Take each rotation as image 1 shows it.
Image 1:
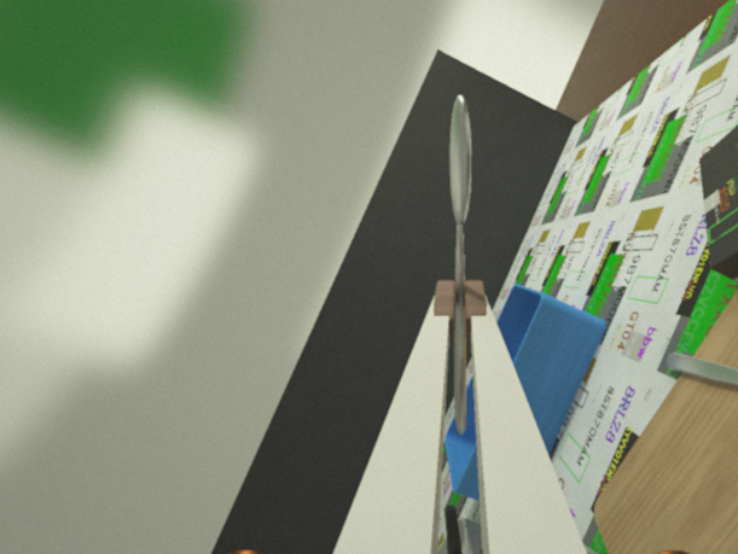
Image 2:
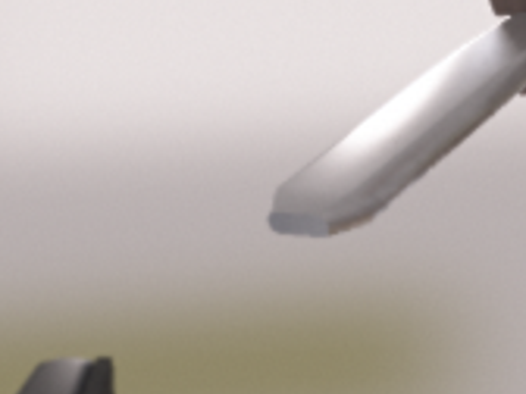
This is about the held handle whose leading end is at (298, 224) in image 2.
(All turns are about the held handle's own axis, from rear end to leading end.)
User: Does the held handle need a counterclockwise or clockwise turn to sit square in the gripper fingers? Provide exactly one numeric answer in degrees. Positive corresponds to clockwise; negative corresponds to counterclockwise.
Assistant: 9
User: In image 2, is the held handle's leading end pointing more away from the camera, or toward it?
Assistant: Toward
